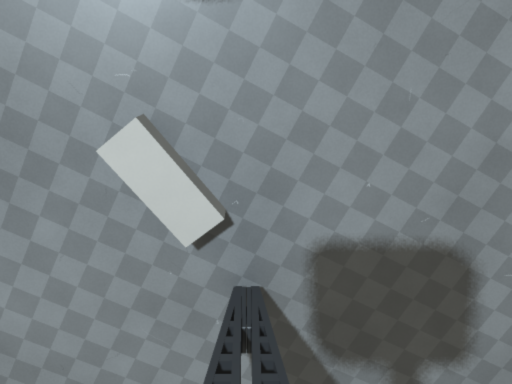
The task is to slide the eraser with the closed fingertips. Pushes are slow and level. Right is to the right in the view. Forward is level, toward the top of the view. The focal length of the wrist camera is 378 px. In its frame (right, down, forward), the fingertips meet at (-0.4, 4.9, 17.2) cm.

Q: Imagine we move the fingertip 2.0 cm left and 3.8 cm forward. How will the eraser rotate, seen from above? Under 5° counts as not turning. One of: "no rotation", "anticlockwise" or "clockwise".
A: no rotation
